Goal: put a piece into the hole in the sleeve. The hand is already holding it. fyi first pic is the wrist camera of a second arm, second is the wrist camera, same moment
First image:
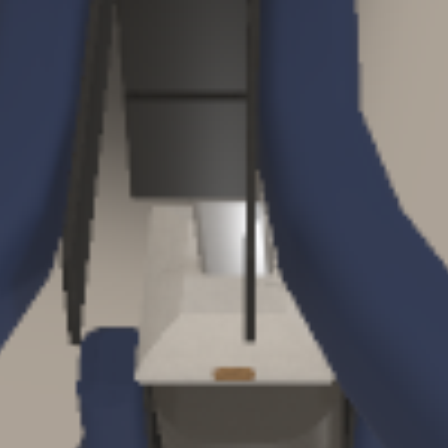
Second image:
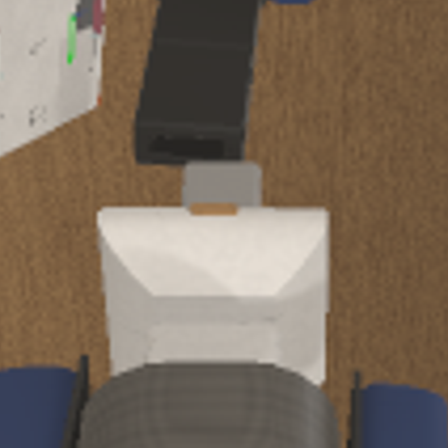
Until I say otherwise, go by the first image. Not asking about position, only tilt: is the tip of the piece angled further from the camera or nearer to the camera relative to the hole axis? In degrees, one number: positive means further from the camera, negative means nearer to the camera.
-3
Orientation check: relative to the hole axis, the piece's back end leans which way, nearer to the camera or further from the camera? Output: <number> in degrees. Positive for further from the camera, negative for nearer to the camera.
+3
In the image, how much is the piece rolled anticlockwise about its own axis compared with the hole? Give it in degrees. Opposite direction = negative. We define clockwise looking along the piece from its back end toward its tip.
+2
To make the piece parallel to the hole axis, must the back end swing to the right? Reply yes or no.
no
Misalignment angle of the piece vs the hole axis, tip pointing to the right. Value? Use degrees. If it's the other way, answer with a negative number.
-3
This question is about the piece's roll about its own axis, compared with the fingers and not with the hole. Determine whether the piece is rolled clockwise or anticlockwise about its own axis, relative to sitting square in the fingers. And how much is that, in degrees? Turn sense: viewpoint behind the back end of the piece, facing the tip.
anticlockwise, 2°
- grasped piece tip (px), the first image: [230, 193]
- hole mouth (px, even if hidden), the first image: [191, 178]
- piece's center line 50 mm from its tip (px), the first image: [254, 436]
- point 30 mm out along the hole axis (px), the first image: [197, 355]
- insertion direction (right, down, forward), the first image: [0.09, -0.68, -0.73]
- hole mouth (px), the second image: [188, 148]
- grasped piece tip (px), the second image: [222, 169]
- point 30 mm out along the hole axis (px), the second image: [154, 366]
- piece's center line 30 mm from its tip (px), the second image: [212, 409]
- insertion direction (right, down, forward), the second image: [-0.05, -0.64, 0.77]
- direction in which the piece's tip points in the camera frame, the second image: [-0.09, -0.68, 0.73]
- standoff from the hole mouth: 3 mm
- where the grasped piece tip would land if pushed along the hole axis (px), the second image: [224, 152]
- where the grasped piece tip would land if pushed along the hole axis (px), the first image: [229, 175]
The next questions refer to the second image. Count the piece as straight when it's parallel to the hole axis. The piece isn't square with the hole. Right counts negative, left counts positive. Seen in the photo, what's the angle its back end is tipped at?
-3°
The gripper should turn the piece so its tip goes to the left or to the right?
So the tip goes to the right.
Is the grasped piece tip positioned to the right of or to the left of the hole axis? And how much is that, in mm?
right, 3 mm
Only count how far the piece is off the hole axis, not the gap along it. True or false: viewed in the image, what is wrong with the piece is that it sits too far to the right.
True
